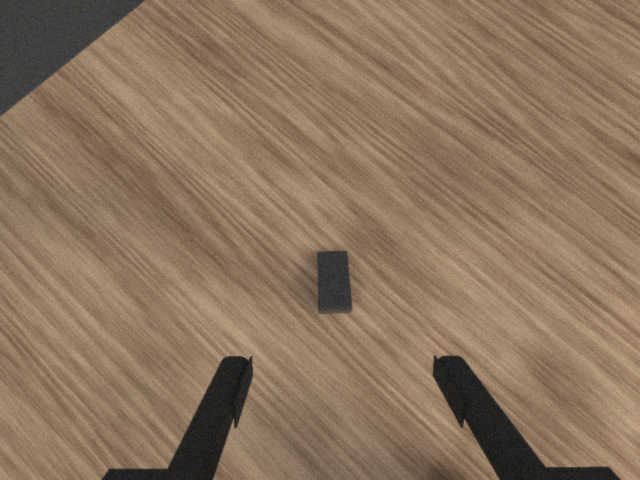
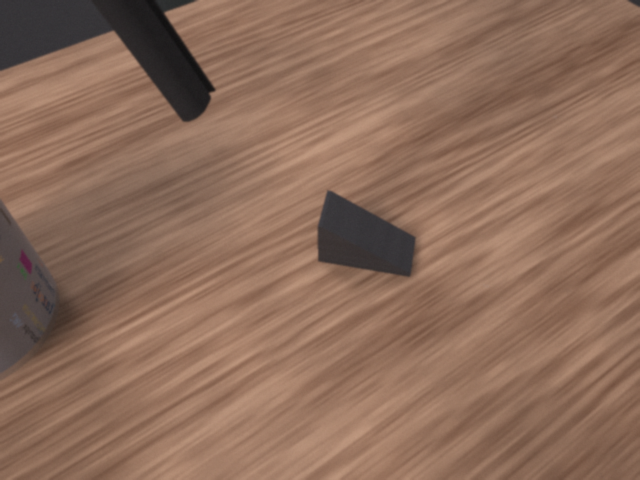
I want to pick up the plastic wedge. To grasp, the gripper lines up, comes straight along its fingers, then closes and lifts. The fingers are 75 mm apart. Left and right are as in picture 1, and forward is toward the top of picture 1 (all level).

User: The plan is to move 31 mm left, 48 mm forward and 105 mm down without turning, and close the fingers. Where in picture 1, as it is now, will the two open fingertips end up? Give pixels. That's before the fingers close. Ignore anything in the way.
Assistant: [235, 286] and [342, 286]

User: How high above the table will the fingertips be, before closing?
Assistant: 14 mm

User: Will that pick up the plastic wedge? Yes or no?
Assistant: No

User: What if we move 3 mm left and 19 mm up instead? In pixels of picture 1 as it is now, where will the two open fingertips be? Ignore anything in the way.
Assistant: [237, 369] and [440, 368]

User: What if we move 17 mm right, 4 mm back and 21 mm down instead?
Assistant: [296, 373] and [457, 372]

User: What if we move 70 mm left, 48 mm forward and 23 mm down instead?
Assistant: [124, 263] and [273, 262]

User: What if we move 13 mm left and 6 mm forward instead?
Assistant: [221, 351] and [400, 350]

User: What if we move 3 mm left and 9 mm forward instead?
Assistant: [247, 343] and [425, 343]

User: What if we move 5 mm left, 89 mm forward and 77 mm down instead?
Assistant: [269, 217] and [383, 217]

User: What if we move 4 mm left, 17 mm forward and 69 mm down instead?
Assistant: [265, 330] and [391, 329]

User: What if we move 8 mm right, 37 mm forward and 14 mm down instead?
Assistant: [277, 283] and [435, 283]
